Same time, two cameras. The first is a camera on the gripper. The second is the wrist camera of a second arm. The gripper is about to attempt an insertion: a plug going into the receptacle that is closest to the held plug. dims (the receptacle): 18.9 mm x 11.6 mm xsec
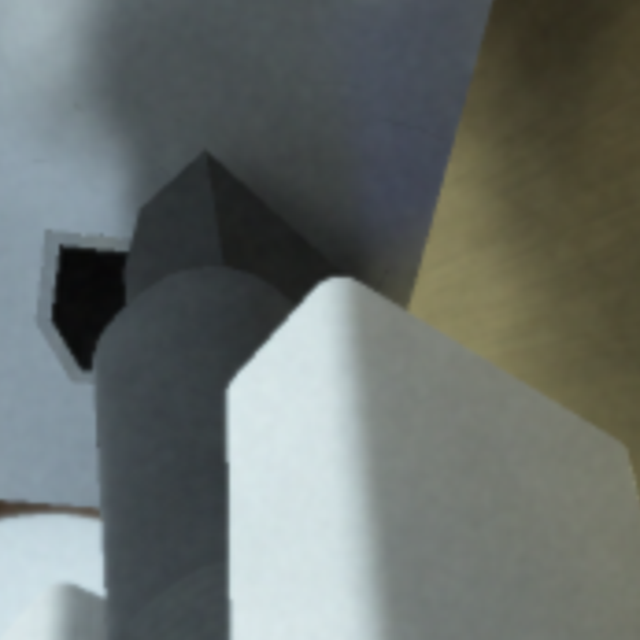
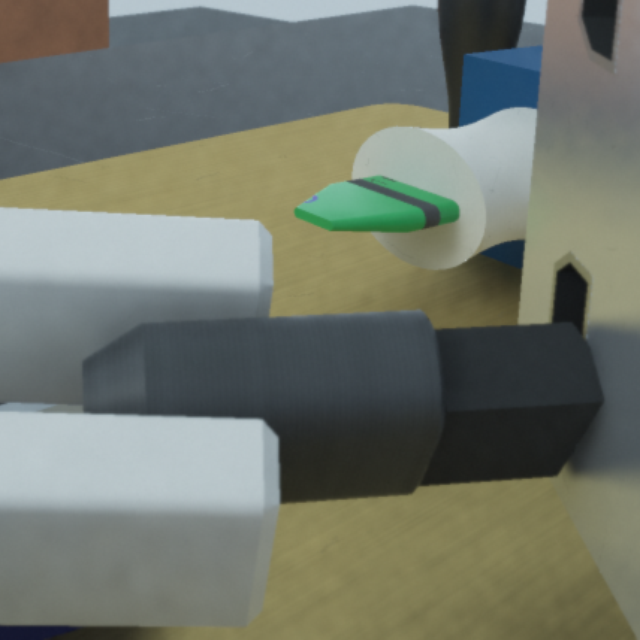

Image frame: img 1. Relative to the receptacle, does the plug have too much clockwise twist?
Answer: Yes.

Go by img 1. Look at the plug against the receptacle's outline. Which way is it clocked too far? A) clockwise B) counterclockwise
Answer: A

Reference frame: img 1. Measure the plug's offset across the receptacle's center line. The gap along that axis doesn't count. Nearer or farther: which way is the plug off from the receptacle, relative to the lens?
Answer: Nearer

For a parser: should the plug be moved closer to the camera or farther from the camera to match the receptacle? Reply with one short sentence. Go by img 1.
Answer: It should be moved farther from the camera.

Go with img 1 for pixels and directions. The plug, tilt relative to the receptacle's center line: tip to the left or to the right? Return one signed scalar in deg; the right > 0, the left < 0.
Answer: -2.0

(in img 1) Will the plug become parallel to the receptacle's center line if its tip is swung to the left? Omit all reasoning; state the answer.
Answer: no

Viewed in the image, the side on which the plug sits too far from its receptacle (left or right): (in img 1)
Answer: Right

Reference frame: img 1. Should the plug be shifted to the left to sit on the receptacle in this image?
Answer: Yes

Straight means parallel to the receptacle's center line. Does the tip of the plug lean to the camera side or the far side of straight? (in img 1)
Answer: It leans to the far side, by 3.2°.

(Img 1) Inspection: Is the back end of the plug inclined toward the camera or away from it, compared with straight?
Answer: The back end is inclined 3.2° toward the camera.
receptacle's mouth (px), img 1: (174, 319)
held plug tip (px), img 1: (237, 273)
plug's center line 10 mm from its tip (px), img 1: (249, 346)
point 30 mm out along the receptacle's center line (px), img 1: (189, 589)
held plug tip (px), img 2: (569, 395)
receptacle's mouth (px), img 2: (565, 342)
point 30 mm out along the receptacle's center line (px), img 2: (304, 344)
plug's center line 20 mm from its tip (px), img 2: (394, 405)
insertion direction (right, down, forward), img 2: [0.99, 0.01, 0.12]
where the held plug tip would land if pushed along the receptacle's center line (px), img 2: (575, 395)
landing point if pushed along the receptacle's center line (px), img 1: (236, 268)

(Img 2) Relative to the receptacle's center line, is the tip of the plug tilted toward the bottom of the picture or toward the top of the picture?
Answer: up

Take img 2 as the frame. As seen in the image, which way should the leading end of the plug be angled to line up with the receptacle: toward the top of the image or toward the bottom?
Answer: bottom
